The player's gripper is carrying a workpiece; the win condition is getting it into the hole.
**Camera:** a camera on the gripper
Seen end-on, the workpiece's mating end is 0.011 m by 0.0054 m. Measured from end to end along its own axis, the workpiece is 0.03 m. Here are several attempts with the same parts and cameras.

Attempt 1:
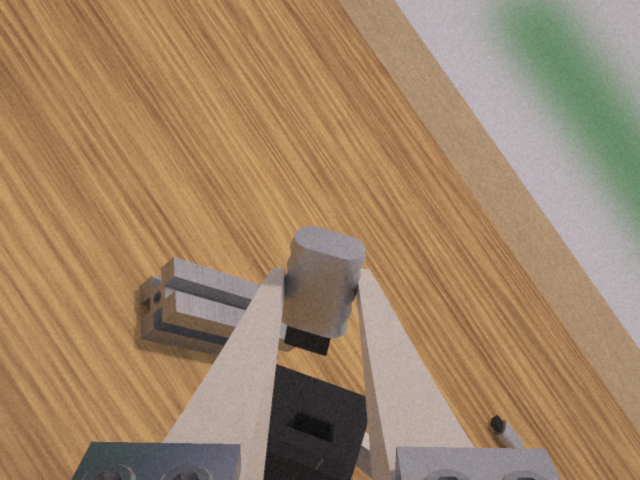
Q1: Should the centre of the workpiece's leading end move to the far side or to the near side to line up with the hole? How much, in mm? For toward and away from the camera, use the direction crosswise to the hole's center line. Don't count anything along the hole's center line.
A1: near side, 0.8 mm

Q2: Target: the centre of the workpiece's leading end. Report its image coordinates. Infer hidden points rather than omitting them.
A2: (307, 343)

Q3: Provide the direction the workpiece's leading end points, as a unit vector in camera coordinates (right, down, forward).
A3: [-0.17, 0.82, 0.54]

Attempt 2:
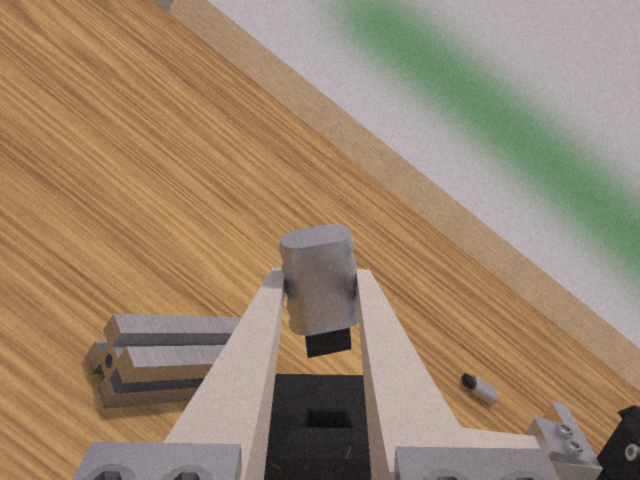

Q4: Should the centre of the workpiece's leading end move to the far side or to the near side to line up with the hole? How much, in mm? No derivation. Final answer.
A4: near side, 2.5 mm

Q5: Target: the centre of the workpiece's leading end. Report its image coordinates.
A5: (327, 347)

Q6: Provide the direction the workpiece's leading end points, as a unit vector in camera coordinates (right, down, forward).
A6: [0.09, 0.90, 0.43]

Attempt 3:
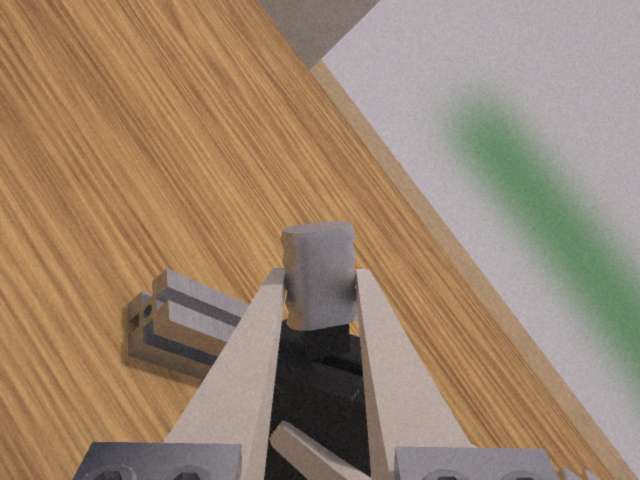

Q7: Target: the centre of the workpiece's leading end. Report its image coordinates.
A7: (324, 352)

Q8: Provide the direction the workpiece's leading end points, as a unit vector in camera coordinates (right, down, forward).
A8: [0.06, 0.98, 0.21]

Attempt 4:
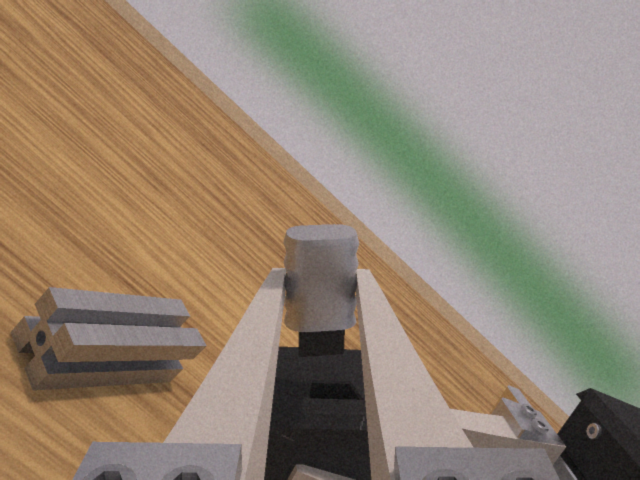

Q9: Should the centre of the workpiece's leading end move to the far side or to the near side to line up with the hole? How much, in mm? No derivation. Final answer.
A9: near side, 1.7 mm

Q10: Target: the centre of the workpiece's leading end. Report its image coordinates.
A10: (319, 350)

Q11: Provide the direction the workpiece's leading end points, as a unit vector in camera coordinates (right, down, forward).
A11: [-0.01, 0.94, 0.35]

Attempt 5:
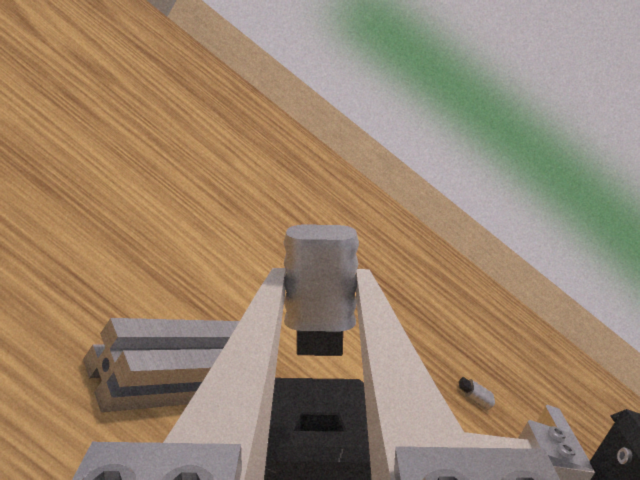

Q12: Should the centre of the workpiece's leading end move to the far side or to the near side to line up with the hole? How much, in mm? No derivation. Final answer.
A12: near side, 0.1 mm

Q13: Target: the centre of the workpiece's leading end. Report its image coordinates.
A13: (319, 350)

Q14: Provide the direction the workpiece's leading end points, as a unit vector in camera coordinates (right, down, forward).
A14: [-0.01, 0.94, 0.35]

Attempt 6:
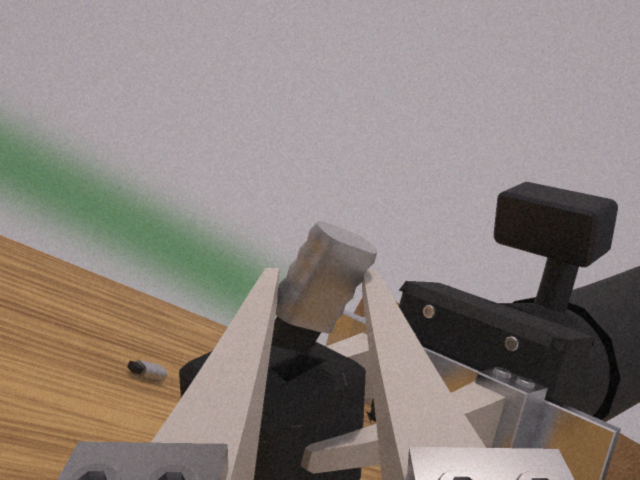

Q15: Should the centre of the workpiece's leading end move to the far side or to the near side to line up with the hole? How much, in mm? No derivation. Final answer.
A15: near side, 1.1 mm

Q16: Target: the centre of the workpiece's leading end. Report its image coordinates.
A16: (285, 343)

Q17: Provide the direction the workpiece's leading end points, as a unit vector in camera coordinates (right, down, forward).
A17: [-0.48, 0.83, 0.28]

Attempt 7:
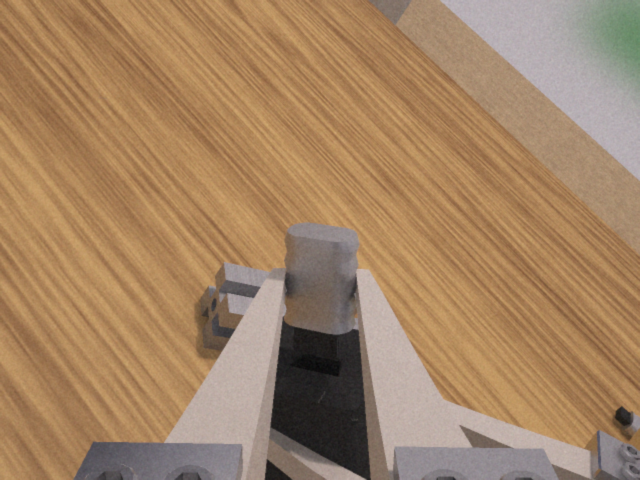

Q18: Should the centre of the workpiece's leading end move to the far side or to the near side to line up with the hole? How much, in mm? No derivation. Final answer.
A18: near side, 0.4 mm

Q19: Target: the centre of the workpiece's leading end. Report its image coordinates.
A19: (318, 350)

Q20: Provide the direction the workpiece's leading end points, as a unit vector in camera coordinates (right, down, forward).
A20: [-0.02, 0.94, 0.35]

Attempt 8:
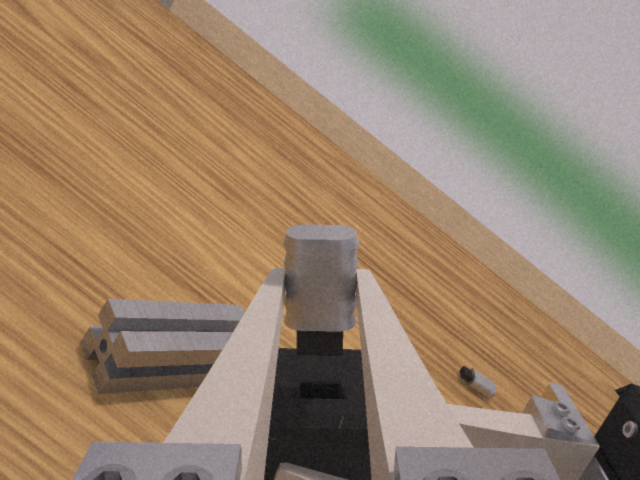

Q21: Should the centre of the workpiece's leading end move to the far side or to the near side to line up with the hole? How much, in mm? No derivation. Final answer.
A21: 0.0 mm

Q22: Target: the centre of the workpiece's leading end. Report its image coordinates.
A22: (319, 350)

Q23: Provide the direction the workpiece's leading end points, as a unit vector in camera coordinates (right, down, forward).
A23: [-0.01, 0.94, 0.35]
